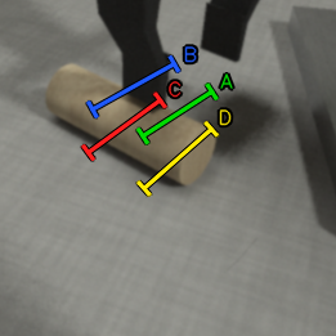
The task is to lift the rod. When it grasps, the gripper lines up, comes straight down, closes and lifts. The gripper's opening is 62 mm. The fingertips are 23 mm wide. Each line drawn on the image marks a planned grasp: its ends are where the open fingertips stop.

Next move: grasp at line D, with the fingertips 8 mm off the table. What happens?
It's held firmly, and lifts cleanly.
